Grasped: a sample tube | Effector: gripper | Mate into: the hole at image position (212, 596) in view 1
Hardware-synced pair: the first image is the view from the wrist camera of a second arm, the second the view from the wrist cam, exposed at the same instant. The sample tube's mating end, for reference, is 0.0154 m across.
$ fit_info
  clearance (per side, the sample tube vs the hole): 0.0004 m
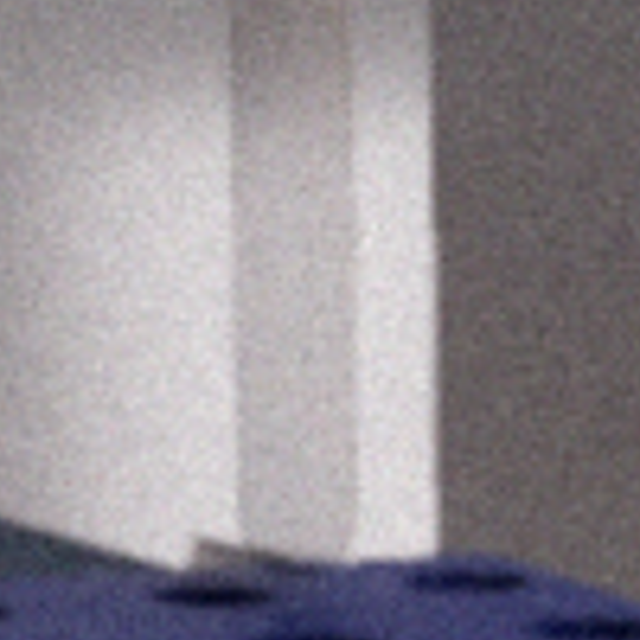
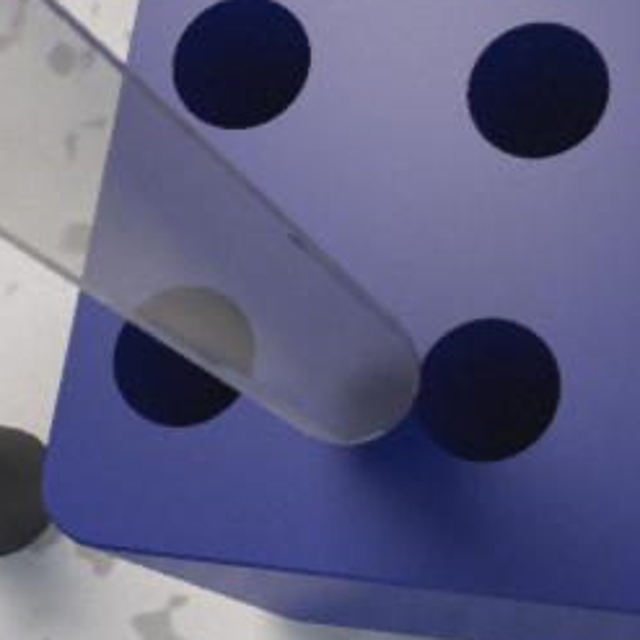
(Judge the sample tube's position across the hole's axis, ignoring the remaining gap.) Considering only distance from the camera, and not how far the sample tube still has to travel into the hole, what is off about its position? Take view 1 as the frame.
It is too far from the camera
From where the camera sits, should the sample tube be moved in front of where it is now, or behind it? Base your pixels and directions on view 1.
in front
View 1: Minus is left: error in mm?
11.0 mm
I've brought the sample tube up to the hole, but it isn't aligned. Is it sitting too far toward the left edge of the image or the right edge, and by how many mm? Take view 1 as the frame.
The right edge, 11.0 mm
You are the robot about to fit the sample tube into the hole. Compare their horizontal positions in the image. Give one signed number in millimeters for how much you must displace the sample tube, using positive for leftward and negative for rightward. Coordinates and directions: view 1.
+11.0 mm
